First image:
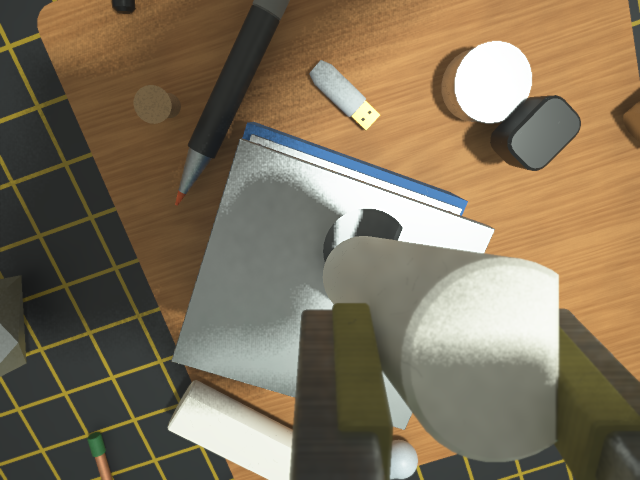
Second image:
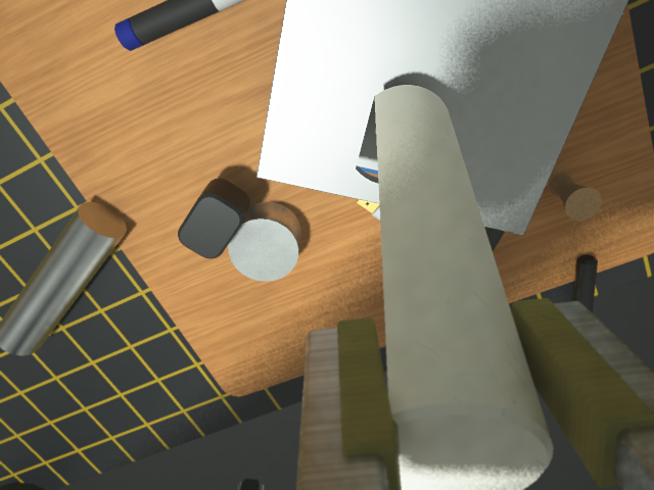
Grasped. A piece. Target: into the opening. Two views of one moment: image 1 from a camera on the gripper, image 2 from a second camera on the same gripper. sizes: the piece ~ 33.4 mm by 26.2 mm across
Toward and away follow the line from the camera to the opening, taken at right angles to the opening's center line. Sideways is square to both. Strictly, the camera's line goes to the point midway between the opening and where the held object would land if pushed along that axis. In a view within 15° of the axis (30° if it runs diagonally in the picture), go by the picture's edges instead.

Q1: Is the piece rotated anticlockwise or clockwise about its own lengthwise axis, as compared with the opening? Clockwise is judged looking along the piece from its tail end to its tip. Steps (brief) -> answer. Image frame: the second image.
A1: Across its tip, its midline runs from (370, 131) to (436, 125)
Matched to the opening, that would run from (371, 121) to (434, 135)
So it's rolled about 20° anticlockwise
Answer: anticlockwise

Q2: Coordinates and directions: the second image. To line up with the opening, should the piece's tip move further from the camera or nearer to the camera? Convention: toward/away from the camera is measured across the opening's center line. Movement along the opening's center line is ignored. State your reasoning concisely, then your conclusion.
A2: The second image: tip at (403, 128), opening at (393, 140)
The first image: tip at (362, 275), opening at (366, 250)
Let g be the gap along the axis, d the offset away from the second image's camera, and s the offset to the right in the second image
s ≈ 5.2 mm
In the second image it looks -2.5 mm out along the axis: 0.28 g + 0.96 d - 0.05 s = -2.5
In the first image it looks 8.9 mm out along the axis: 0.3 g - 0.95 d - 0.09 s = 8.9
Solving: g = 12.4 mm, d = -5.9 mm
Answer: further

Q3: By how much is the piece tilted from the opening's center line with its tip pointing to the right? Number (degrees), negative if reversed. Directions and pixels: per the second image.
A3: 8

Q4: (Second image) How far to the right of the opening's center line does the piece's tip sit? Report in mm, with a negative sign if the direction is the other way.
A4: 5.2

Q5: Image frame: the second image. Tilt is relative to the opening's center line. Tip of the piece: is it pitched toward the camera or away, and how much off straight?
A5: Toward, 10°

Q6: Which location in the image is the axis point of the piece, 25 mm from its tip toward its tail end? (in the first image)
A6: (374, 283)

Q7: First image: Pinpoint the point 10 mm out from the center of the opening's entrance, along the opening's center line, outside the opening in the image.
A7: (368, 257)

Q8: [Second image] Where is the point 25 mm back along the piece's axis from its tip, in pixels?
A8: (408, 162)

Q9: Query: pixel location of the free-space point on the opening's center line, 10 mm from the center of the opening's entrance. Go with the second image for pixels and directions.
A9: (395, 147)

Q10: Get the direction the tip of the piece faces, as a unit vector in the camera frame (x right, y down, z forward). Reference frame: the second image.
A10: [0.05, -0.63, 0.77]

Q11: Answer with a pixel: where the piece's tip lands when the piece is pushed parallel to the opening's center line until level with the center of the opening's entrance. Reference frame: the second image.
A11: (399, 120)

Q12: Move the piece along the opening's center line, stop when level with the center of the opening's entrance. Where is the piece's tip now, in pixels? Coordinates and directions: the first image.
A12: (359, 266)

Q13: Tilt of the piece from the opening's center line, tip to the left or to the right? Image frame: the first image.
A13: left

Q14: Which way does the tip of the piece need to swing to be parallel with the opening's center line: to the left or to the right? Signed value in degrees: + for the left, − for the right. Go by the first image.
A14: -8
